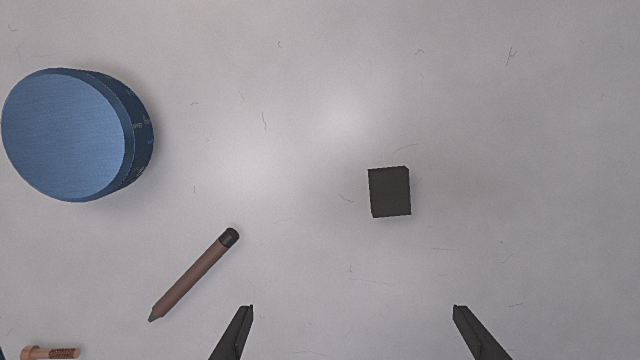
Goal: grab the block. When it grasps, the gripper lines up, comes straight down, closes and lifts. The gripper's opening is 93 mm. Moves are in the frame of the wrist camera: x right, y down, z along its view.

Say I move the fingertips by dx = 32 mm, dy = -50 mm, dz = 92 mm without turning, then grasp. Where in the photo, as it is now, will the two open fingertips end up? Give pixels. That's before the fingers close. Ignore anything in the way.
(321, 196) and (451, 194)

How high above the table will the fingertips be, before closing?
4 mm

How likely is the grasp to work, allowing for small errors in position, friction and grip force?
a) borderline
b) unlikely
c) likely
c
